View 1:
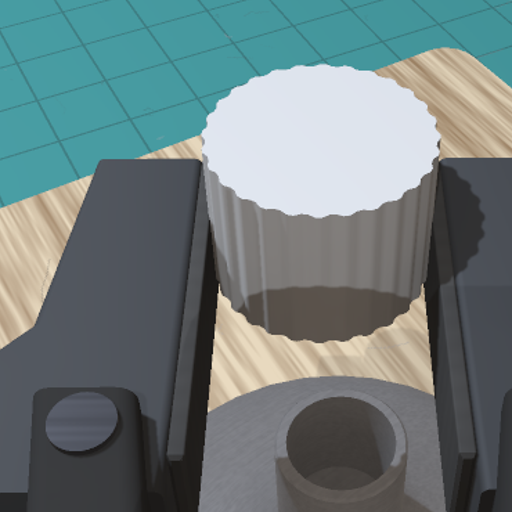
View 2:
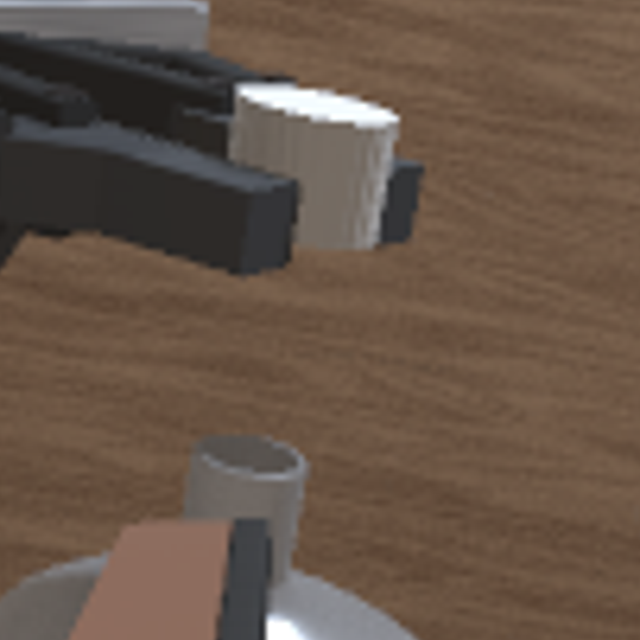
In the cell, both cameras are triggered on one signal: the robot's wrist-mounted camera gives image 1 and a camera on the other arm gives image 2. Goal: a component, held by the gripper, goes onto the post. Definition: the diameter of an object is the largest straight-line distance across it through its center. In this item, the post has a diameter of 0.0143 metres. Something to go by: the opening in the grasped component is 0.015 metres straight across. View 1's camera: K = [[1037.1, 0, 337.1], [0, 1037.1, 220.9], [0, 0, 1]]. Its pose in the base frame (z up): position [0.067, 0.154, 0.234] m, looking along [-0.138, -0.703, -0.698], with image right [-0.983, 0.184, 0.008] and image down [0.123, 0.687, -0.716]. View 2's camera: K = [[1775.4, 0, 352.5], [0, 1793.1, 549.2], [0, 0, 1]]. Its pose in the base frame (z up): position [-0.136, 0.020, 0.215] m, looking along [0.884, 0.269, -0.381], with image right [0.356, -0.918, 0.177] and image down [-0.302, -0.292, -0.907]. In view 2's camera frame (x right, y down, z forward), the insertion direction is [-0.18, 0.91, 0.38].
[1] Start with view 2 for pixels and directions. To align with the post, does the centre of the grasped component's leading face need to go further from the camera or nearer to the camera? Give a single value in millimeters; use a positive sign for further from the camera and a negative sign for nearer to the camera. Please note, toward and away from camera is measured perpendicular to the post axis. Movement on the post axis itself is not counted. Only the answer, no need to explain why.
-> -1.7
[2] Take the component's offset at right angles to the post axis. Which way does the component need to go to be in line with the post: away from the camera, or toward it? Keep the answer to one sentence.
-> It needs to go toward the camera.
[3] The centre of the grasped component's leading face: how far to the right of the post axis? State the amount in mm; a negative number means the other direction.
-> 1.0
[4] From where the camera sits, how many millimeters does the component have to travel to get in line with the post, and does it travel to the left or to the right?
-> 1.0 mm, to the left
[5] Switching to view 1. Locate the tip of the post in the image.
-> (341, 441)
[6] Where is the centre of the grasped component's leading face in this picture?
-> (321, 260)
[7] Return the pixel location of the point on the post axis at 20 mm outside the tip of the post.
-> (343, 319)
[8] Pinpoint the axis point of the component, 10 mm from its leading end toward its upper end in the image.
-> (321, 174)
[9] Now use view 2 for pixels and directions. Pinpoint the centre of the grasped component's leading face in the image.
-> (297, 226)
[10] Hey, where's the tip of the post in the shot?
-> (250, 454)
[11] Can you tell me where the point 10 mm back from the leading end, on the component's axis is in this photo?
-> (311, 141)
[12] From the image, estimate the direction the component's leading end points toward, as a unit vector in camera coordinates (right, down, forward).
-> [-0.18, 0.91, 0.38]
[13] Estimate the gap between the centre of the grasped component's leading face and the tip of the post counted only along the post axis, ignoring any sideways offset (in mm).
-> 28.0 mm
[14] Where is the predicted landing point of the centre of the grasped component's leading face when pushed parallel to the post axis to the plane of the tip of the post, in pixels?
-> (259, 451)
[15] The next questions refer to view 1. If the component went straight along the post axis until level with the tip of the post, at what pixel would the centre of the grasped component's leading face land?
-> (322, 441)
